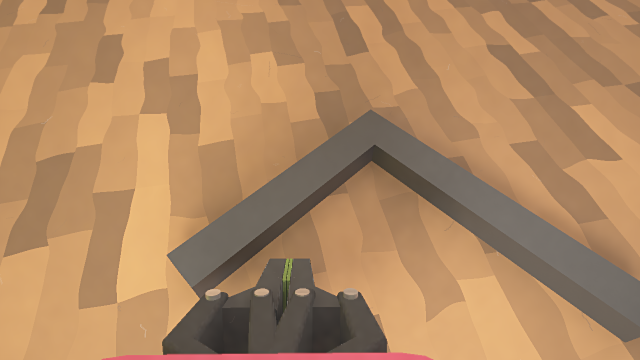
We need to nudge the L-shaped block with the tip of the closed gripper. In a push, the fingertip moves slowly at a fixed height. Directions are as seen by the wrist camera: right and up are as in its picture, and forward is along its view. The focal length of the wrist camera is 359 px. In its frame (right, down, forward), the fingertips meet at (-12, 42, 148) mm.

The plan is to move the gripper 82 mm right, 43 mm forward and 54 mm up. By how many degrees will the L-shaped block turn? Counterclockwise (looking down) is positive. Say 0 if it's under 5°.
0

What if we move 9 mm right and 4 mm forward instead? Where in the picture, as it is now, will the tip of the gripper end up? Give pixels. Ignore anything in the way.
(312, 279)
